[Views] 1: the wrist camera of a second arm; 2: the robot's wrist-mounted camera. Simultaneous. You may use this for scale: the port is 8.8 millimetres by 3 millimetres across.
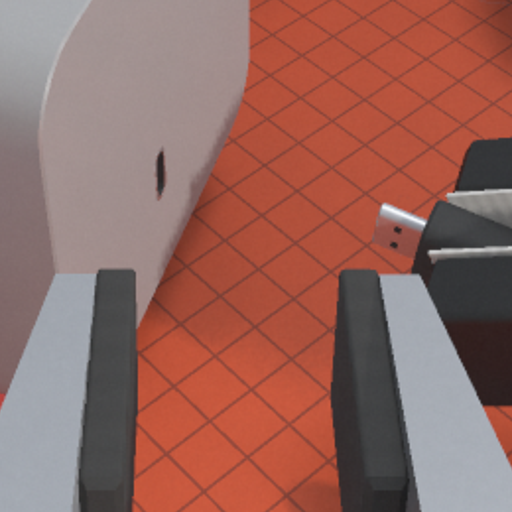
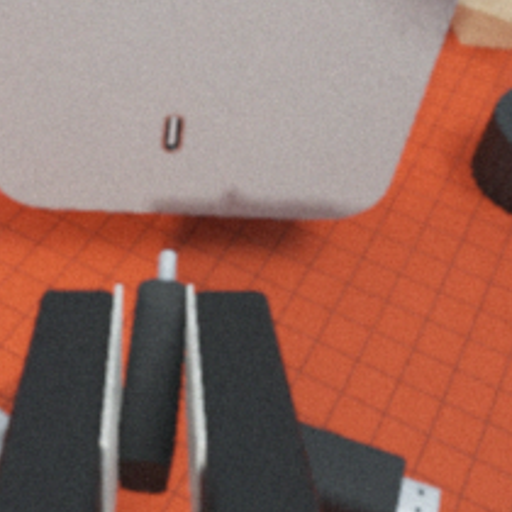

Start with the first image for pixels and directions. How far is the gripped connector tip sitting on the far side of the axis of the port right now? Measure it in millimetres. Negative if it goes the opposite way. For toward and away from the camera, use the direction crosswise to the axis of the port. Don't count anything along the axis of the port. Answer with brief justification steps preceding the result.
The first image: tip at (377, 222), port at (160, 173)
The second image: tip at (168, 264), port at (173, 133)
Let g be the gap along the axis, d the offset away from the first image's camera, and s the offset downward in the first image
s ≈ -0.3 mm
In the first image it looks 32.2 mm out along the axis: 0.96 g + 0.27 d = 32.2
In the second image it looks -1.5 mm across the axis (right is positive): 0.58 d - 0.82 s = -1.5
Solving: g = 34.4 mm, d = -3.0 mm
Answer: -3.0
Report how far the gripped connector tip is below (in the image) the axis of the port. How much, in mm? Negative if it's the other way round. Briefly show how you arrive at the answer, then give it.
Tip at (377, 222), port at (160, 173)
Gap along the axis ≈ 34.3 mm
Pushed straight in, it lands at (155, 170)
Its miss has a component of 2.0 px up in the image
Scale that way ≈ 6.65 px/mm
Offset = 2.0 / 6.65 = 0.3 mm
Answer: -0.3
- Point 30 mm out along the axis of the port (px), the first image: (351, 218)
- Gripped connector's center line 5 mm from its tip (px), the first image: (409, 235)
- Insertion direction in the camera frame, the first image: [-0.95, -0.19, 0.25]
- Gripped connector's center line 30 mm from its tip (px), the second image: (146, 441)
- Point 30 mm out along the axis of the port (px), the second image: (177, 254)
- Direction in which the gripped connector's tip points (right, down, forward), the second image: [0.11, -0.80, 0.59]
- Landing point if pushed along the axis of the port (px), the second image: (164, 123)
